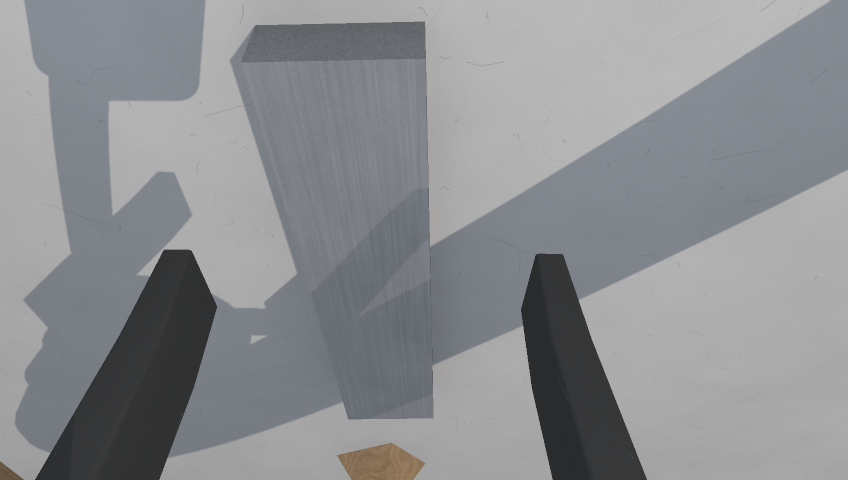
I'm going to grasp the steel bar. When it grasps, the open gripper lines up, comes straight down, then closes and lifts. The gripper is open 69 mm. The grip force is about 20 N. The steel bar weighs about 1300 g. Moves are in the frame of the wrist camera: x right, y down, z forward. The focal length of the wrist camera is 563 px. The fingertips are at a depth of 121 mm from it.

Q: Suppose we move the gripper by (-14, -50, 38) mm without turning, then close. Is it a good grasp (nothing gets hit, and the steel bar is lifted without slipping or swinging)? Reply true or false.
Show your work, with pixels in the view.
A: Open fingertips: (208, 92) and (453, 96)
Their height above the table: 5 mm
Way in: clear.
The fingers overlap it by 13 mm from their tips.
Width at the pads: 45 mm
Once gripped, the pads press on it head-on.
Weight: about 1300 g
Center of mass: (373, 286), 87 mm horizontally from the middle of where it's gripped
That's more twist than the pads can resist.
Answer: false

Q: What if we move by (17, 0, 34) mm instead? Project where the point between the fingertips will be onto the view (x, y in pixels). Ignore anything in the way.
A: (440, 273)

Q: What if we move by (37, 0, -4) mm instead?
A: (541, 283)

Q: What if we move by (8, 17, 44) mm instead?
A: (411, 329)

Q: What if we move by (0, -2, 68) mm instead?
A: (387, 259)

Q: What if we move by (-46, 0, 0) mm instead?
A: (152, 282)

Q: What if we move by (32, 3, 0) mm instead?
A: (516, 296)
